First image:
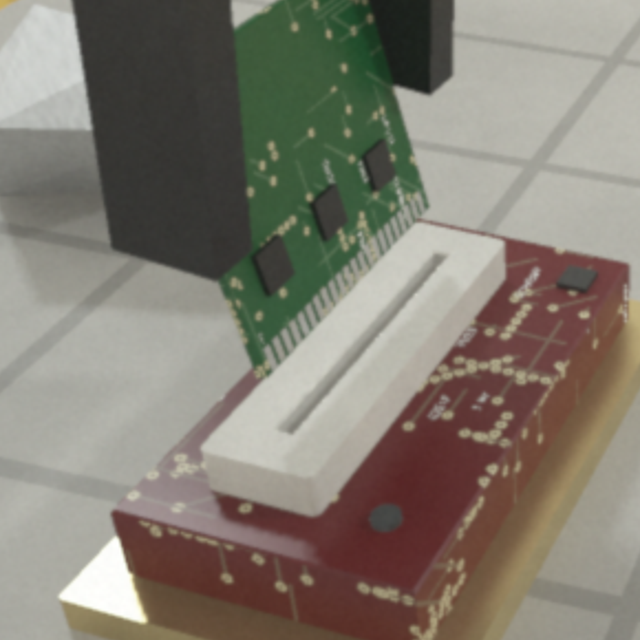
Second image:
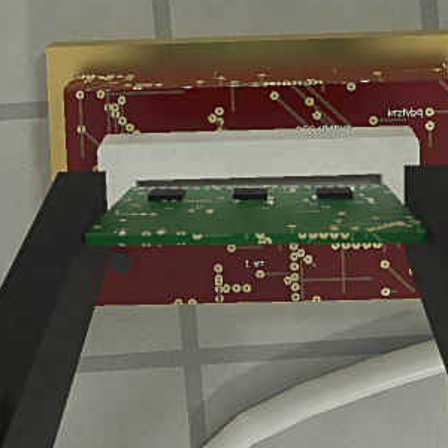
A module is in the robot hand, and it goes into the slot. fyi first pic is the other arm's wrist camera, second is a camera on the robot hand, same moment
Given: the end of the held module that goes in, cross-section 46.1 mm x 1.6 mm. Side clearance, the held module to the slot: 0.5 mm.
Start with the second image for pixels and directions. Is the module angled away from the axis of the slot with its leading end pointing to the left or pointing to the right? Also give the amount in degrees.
1° right
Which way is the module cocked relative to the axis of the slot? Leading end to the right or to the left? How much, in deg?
1° right
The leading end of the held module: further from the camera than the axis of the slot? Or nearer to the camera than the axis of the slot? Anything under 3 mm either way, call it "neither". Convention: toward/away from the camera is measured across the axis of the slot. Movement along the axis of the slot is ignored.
neither
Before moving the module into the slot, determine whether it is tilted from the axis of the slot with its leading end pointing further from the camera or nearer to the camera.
further
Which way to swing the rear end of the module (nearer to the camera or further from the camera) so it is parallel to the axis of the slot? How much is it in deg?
12° further
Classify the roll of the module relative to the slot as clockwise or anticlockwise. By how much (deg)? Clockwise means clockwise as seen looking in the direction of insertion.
1° clockwise
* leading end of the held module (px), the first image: (351, 285)
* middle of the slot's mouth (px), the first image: (370, 333)
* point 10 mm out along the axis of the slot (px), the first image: (363, 278)
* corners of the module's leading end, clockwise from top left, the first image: (420, 208), (429, 209), (269, 378), (259, 377)
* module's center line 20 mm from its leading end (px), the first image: (310, 165)
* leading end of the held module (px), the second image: (257, 190)
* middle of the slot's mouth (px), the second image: (258, 184)
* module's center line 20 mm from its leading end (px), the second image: (256, 209)
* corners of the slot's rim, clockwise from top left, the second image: (135, 181), (382, 174), (382, 187), (136, 194)
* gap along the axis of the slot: 8.4 mm
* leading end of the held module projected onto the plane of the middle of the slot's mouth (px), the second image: (257, 174)
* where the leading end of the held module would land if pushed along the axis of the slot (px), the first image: (357, 330)
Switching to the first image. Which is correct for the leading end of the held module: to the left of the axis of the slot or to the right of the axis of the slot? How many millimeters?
1.8 mm left
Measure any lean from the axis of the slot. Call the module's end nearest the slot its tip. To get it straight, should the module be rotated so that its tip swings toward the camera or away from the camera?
Away from the camera
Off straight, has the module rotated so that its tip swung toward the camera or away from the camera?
Toward the camera
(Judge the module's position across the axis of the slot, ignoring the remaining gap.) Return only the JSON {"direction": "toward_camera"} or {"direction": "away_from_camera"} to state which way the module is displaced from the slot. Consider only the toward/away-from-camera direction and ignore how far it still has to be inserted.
{"direction": "away_from_camera"}
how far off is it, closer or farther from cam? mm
farther, 1.0 mm
